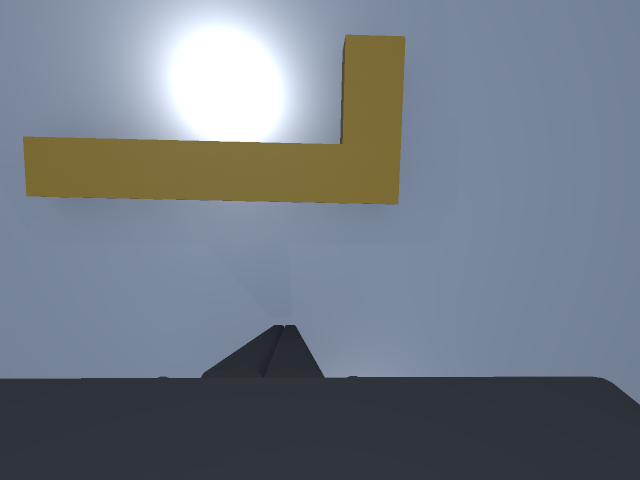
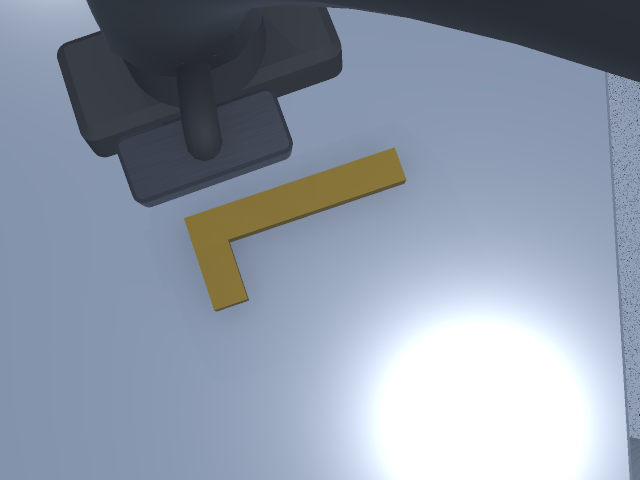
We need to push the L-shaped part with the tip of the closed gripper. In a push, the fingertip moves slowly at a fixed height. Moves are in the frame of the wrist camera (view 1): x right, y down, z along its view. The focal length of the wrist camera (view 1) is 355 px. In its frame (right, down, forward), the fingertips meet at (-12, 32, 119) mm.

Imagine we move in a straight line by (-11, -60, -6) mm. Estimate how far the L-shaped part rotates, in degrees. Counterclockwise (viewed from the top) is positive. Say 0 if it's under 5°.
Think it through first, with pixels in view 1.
The push goes from (284, 334) to (247, 151).
In view 1, it goes mostly up.
The center of mass is at (251, 156).
The push's line passes through the center of mass.
Pushing up, through the center of mass, slides it with almost no turn.
Answer: 0
